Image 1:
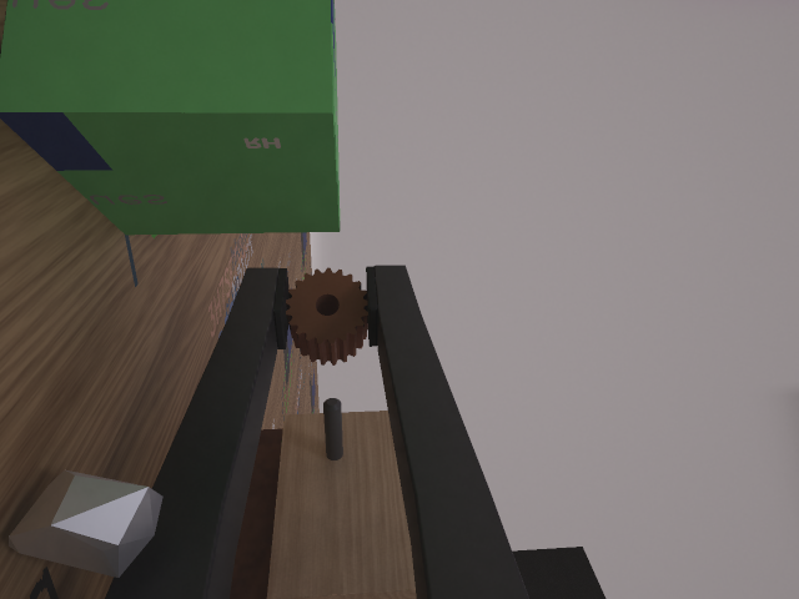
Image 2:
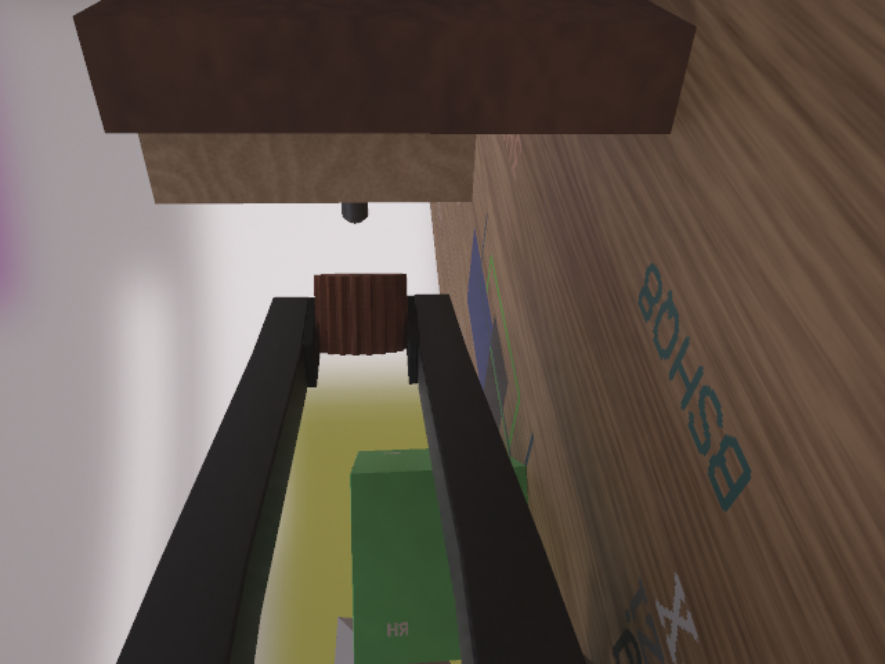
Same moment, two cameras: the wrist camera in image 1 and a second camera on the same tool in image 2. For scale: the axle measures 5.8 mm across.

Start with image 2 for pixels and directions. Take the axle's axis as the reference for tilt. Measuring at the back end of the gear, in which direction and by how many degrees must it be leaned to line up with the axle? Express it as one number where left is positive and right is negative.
-1.5°
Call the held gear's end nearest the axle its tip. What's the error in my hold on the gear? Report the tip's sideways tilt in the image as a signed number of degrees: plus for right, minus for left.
1.5°
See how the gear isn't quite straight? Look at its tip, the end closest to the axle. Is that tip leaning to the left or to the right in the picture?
Right
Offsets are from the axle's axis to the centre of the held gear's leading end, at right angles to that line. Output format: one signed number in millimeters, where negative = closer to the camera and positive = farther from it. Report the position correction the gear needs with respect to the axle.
-11.0
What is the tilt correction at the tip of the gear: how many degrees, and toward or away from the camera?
29.5° toward the camera
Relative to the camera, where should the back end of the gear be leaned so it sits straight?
Away from the camera
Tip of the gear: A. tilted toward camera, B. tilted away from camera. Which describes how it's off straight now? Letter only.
B
